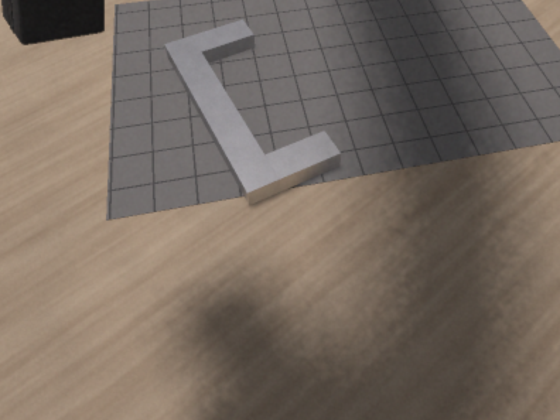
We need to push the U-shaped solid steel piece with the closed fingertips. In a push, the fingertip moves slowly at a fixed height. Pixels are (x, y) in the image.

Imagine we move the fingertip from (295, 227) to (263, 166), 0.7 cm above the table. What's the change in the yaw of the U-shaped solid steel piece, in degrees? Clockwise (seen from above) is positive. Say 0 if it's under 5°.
0
